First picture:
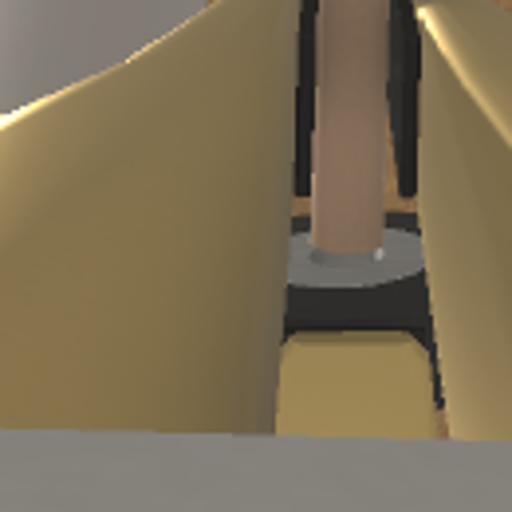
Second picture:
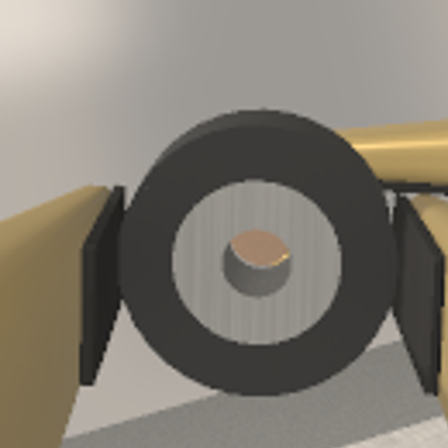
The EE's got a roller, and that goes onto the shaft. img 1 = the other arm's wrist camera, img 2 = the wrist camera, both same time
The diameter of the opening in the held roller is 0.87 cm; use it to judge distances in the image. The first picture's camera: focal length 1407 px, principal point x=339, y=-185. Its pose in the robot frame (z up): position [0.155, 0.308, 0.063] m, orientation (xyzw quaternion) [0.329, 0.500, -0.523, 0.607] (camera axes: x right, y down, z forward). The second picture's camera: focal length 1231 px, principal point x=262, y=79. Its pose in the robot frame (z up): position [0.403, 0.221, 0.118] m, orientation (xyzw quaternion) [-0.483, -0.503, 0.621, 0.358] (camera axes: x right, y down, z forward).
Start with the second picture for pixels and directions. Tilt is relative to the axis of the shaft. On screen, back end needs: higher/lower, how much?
Higher, 5°

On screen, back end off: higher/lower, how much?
Lower, 5°

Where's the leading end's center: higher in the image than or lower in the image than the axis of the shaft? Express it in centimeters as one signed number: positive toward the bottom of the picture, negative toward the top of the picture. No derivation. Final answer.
0.00

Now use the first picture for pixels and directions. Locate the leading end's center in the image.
x=346, y=254

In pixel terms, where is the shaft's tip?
x=346, y=242

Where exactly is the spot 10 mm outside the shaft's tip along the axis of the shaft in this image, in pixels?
x=344, y=327

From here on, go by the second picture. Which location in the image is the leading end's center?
x=261, y=236

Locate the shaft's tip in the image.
x=261, y=234

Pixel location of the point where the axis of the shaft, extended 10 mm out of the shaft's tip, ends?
x=258, y=250

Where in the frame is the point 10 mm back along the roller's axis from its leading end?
x=257, y=258

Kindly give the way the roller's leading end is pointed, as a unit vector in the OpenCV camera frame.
[0.05, -0.15, 0.99]

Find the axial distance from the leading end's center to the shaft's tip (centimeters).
0.15 cm

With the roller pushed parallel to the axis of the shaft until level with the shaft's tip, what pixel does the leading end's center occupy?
x=261, y=234

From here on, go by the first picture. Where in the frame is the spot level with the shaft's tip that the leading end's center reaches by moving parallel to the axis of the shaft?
x=346, y=242
